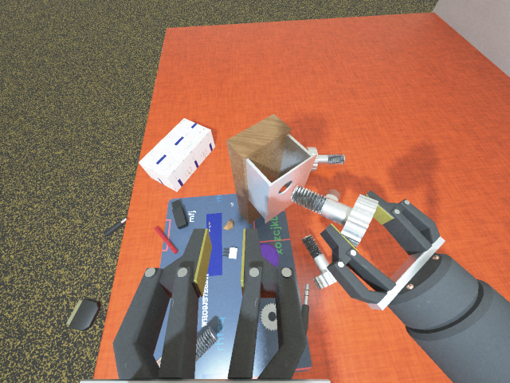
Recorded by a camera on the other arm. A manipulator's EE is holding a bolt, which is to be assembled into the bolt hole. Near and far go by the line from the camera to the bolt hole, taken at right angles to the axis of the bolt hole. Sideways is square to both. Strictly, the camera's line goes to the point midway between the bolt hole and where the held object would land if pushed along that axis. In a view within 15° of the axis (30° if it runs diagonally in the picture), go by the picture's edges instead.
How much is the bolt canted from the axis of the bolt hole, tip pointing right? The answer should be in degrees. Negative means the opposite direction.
-21
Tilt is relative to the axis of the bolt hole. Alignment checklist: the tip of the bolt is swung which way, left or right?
left
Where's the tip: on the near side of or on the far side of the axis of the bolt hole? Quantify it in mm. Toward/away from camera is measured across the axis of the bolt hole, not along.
Hard to tell from this view: probably between 3 mm to the far side and 18 mm to the far side. I'd look again from closer, or from another side.
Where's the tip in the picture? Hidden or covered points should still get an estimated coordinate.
(294, 193)
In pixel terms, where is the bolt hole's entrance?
(285, 187)
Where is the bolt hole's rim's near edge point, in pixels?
(283, 185)
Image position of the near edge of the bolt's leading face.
(293, 191)
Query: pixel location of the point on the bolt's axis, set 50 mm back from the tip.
(341, 213)
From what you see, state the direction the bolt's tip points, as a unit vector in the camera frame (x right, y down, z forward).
[-0.81, -0.39, 0.43]
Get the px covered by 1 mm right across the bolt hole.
1.0
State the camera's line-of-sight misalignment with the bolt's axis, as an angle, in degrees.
74 degrees
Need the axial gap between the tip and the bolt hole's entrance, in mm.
9 mm
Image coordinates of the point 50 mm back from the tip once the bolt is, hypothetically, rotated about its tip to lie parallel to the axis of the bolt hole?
(329, 229)
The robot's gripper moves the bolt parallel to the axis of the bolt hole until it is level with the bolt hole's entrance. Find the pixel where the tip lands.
(288, 187)
